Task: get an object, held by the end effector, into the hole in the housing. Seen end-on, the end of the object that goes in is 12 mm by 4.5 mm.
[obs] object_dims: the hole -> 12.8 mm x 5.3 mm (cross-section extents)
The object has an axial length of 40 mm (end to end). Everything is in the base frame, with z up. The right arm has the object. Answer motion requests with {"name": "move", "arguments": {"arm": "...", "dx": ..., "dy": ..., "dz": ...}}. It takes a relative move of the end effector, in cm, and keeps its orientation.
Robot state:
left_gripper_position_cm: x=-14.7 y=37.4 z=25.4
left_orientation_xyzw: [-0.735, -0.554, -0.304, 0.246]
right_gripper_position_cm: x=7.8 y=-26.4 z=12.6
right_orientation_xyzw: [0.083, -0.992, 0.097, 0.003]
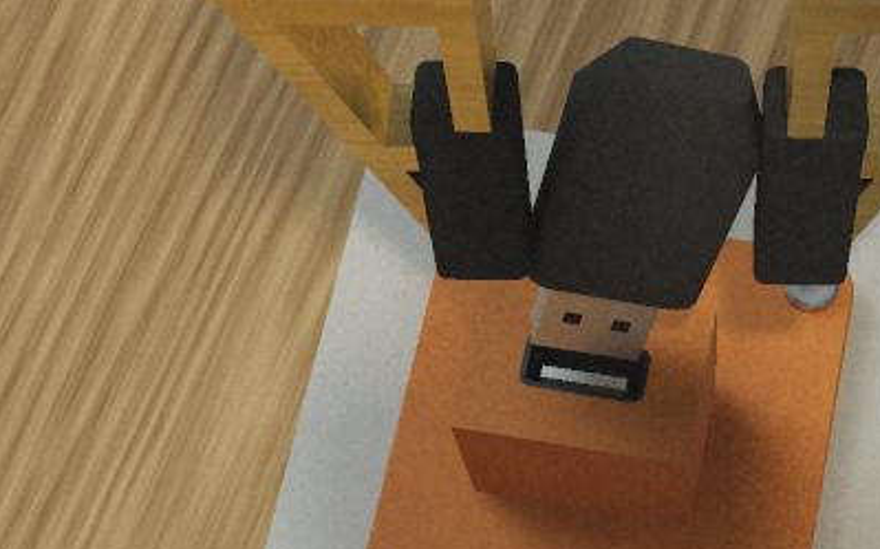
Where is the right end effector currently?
x=7.8 y=-26.4 z=12.6

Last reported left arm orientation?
[-0.735, -0.554, -0.304, 0.246]

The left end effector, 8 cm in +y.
{"name": "move", "arguments": {"arm": "left", "dx": 0.0, "dy": 8.0, "dz": 0.0}}
